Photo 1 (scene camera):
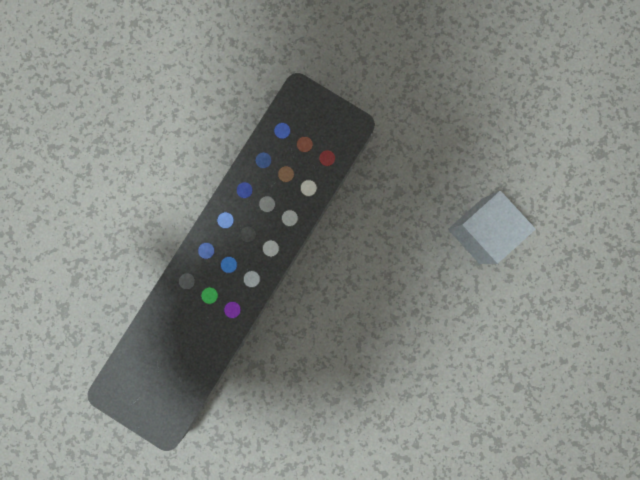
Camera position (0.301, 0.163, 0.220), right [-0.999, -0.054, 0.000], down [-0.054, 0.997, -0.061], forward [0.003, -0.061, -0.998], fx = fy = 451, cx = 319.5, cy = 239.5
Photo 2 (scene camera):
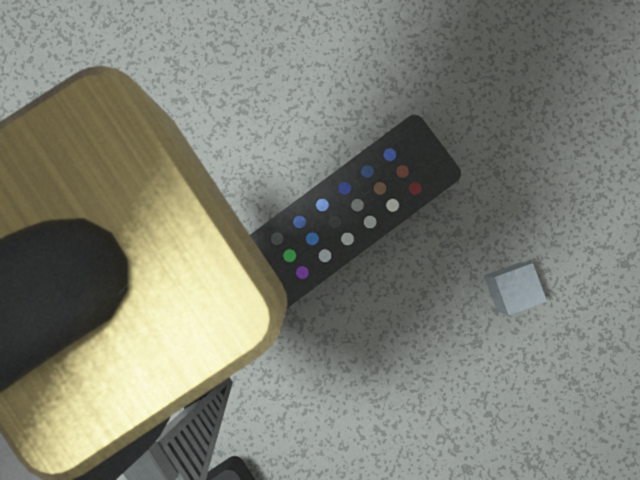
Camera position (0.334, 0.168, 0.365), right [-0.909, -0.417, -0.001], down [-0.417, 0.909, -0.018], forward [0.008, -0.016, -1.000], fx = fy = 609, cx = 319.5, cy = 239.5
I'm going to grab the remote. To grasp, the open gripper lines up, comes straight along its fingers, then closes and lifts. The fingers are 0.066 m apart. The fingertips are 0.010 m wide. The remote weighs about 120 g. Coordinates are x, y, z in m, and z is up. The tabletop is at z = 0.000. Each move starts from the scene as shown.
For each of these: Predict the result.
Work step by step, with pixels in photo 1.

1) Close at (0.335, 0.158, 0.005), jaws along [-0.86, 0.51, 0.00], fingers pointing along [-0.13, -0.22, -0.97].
Open fingertips: (190, 215) and (305, 292)
Their height above the table: 0.005 m
Way in: clear.
The fingers overlap it by 0.016 m from their tips.
Width at the pads: 0.046 m
Once gripped, the pads press on it head-on.
Weight: about 120 g
Center of mass: (237, 257)
The pads can hold that.
Answer: It's held firmly, and lifts cleanly.

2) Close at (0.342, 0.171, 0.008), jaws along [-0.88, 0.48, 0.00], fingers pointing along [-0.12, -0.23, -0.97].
Open fingertips: (172, 242) and (291, 317)
Their height above the table: 0.008 m
Way in: clear.
The fingers overlap it by 0.013 m from their tips.
Width at the pads: 0.046 m
Once gripped, the pads press on it head-on.
Weight: about 120 g
Center of mass: (237, 257)
The pads can hold that.
Answer: It's held firmly, and lifts cleanly.

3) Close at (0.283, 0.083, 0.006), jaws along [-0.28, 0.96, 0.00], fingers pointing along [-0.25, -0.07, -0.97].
Open fingertips: (349, 39) and (381, 169)
Their height above the table: 0.006 m
Way in: clear.
The fingers overlap it by 0.014 m from their tips.
They only catch its edge, so the first finger pushes it aside.
Answer: A finger catches its edge, and pushes it aside.

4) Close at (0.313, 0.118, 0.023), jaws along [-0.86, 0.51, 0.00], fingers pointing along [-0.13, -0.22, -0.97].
Open fingertips: (236, 124) and (360, 206)
Their height above the table: 0.023 m
Way in: clear.
Between the pads: nothing. They close 0.003 m short of it.
Answer: The fingers miss it, and close on air.

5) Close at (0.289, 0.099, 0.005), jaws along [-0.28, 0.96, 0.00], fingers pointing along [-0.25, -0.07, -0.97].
Open fingertips: (336, 71) and (367, 202)
Their height above the table: 0.005 m
Way in: clear.
The fingers overlap it by 0.015 m from their tips.
They meet a corner or a slope.
That's too steep for friction to hold.
Answer: It slips out as the fingers close.

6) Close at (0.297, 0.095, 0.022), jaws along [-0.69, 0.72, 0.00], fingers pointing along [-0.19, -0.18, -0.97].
Open fingertips: (288, 60) and (385, 169)
Their height above the table: 0.022 m
Way in: clear.
Between the pads: nothing. They close 0.003 m short of it.
Answer: The fingers miss it, and close on air.
